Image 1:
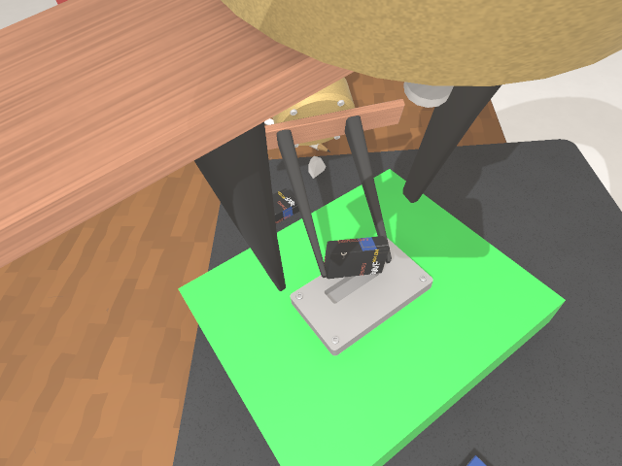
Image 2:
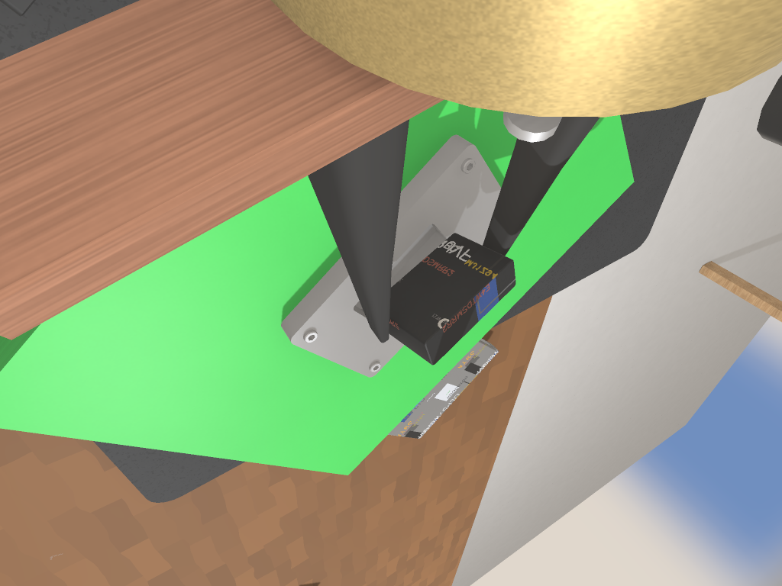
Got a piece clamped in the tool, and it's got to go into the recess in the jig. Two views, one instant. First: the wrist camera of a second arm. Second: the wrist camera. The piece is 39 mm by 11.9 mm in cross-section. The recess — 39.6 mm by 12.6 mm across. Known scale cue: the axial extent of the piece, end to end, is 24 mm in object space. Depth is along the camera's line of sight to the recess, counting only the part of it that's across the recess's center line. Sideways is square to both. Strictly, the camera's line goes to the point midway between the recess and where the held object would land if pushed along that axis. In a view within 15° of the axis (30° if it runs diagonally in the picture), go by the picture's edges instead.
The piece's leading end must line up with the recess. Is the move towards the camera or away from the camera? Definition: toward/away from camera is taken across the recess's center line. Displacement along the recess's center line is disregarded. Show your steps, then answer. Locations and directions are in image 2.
Image 2: leading end at (418, 279), recess at (400, 273)
Image 1: leading end at (352, 269), recess at (351, 282)
Let g be the gap along the axis, d the offset away from image 2's camera, and s the offset to the right in image 2
s ≈ 2.9 mm
In image 2 it looks 5.3 mm out along the axis: 0.78 g + 0.63 d - 0.01 s = 5.3
In image 1 it looks 8.8 mm out along the axis: 0.55 g - 0.68 d + 0.48 s = 8.8
Solving: g = 9.5 mm, d = -3.2 mm
So: Away

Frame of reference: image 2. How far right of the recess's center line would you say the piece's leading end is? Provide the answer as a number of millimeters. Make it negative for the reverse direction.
2.9

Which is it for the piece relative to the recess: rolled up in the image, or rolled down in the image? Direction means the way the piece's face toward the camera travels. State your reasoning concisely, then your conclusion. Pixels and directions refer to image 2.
Across its leading end, its midline runs from (375, 317) to (458, 244)
Matched to the recess, that would run from (384, 328) to (451, 230)
So it's rolled about 23° up in the image
So: Up

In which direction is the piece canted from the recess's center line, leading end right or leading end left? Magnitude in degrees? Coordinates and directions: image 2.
Left, 11 degrees
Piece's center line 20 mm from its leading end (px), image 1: (357, 248)
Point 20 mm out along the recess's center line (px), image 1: (351, 265)
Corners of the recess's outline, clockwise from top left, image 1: (323, 291), (368, 262), (380, 274), (334, 304)
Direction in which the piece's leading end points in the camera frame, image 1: [-0.08, 0.72, 0.69]
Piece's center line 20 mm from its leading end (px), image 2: (464, 306)
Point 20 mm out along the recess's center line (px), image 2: (434, 308)
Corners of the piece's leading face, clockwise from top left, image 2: (369, 305), (455, 230), (460, 256), (380, 328)
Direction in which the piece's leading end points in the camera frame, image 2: [-0.66, -0.42, 0.62]
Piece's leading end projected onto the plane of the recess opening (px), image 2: (402, 263)
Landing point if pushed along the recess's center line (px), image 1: (352, 277)
